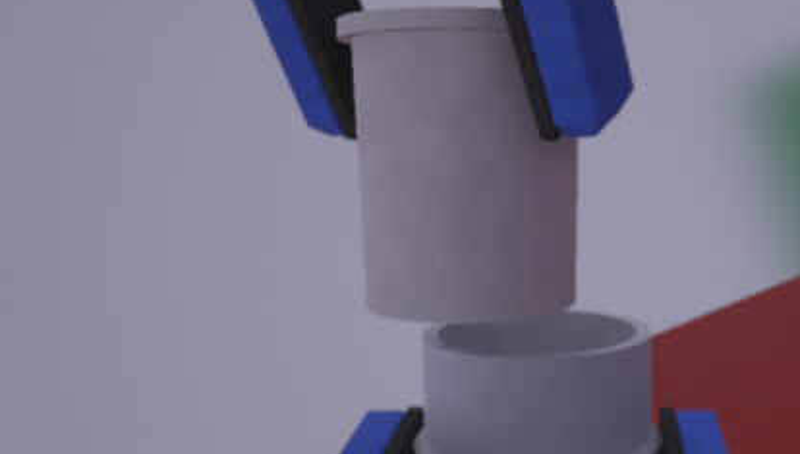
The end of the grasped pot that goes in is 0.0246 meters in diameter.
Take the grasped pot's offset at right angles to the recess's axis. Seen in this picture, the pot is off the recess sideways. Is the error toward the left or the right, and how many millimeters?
Toward the left, 8.2 mm
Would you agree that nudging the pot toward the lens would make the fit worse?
Yes
